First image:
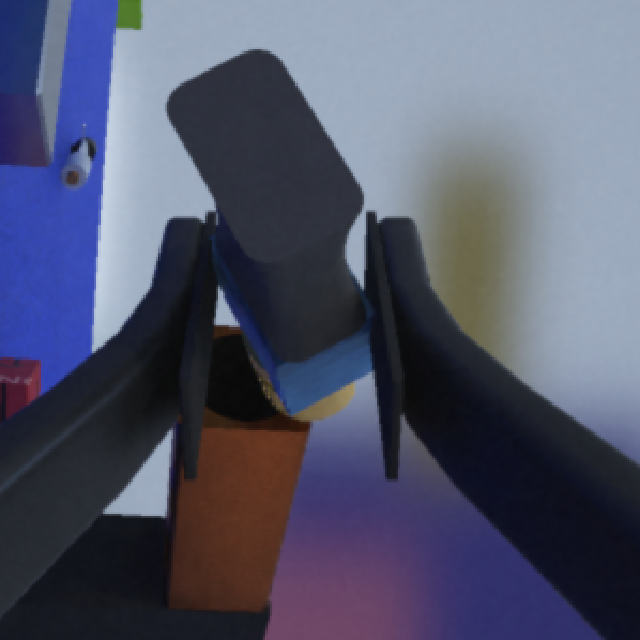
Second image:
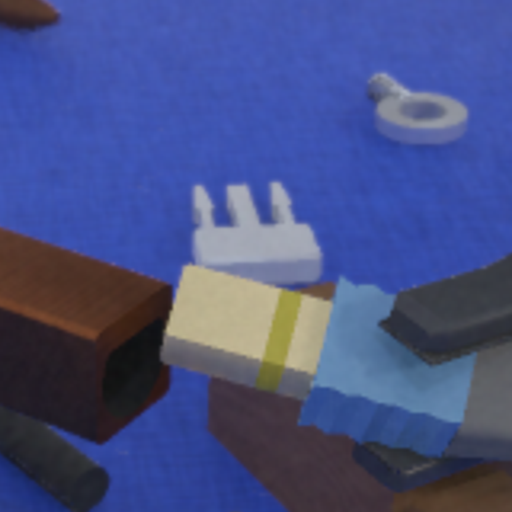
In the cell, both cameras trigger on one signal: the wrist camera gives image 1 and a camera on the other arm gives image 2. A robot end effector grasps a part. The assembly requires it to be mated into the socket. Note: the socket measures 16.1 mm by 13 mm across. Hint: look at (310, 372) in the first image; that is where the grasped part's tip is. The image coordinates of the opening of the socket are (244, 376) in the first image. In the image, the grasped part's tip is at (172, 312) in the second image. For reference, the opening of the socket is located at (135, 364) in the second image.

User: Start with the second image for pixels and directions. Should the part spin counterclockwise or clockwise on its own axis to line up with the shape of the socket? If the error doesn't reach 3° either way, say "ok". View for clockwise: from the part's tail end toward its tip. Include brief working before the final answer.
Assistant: Across its tip, its midline runs from (160, 353) to (183, 272)
Matched to the socket, that would run from (163, 338) to (180, 288)
So it's rolled about 27° counterclockwise
=> clockwise
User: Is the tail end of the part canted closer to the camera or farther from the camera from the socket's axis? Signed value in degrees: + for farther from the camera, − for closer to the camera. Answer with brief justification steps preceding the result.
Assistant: If it were straight, the part would be seen about 61° from end-on
It's seen about 88° from end-on
Its tail end leans 88 - 61 = 27° farther from the camera, so its tip points closer to the camera
=> 27
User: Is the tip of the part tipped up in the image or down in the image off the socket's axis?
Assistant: down
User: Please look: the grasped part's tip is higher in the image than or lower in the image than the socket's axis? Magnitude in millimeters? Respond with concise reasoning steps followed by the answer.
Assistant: Tip at (172, 312), socket at (135, 364)
Gap along the axis ≈ 4.7 mm
Pushed straight in, it lands at (144, 303)
Its miss has a component of 61.0 px up in the image
Scale that way ≈ 7.1 px/mm
Offset = 61.0 / 7.1 = 8.6 mm
=> higher, 8.6 mm
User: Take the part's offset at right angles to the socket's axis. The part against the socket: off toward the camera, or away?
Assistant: toward the camera
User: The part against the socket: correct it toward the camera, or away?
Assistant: away
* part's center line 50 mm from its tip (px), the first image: (283, 248)
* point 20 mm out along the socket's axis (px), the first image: (258, 281)
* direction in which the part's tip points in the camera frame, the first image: [0.07, 0.31, 0.95]
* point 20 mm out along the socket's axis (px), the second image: (253, 407)
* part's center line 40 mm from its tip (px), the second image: (448, 386)
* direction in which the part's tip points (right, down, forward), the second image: [-0.96, -0.26, 0.03]
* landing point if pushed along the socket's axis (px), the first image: (305, 392)
